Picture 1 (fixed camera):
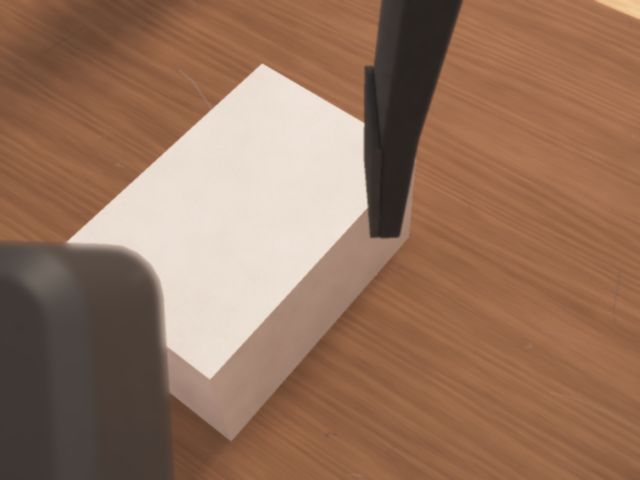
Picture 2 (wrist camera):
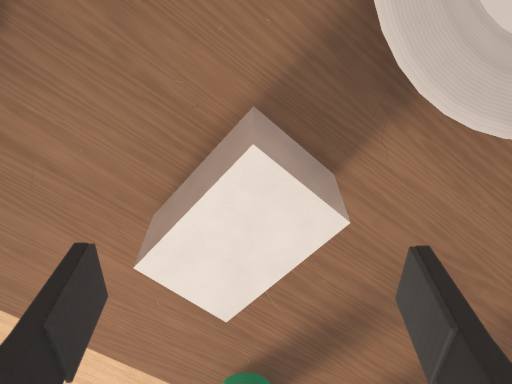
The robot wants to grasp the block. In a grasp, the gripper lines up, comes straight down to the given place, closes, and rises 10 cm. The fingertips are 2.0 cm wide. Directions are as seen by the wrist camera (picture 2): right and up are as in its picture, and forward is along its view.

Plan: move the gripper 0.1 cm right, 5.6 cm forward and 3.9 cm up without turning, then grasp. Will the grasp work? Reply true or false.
false

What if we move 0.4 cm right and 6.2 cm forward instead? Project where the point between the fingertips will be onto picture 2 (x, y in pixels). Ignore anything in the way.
(262, 243)

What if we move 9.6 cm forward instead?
(254, 234)

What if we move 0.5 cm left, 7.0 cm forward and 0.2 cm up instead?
(242, 235)
